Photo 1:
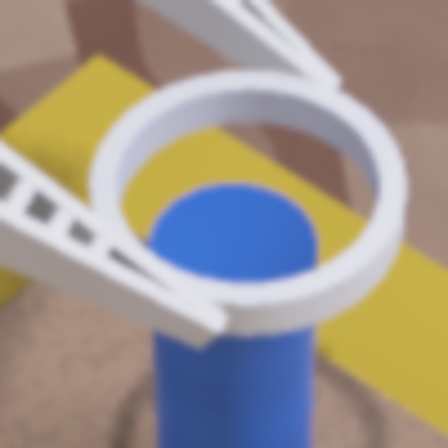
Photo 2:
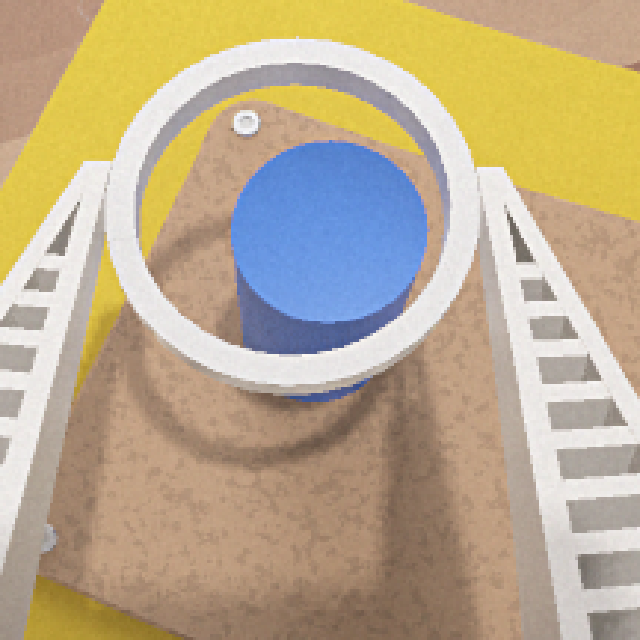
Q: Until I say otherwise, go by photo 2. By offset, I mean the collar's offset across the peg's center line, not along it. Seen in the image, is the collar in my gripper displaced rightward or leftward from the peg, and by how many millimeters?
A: Leftward, 4 mm
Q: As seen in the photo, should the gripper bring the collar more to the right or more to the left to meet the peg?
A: It should bring it more to the right.
